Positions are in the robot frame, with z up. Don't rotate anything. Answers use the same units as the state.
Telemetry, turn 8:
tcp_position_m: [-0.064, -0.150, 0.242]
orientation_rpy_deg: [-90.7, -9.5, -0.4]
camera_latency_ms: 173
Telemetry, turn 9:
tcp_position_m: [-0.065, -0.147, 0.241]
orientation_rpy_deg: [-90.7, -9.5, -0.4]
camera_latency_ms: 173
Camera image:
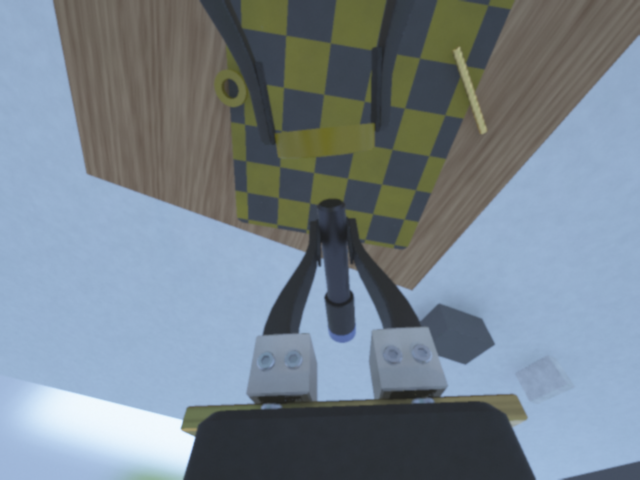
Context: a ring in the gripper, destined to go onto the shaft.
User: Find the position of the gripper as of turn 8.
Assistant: [-0.064, -0.150, 0.242]
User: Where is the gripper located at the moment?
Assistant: [-0.065, -0.147, 0.241]
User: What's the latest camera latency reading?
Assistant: 173 ms
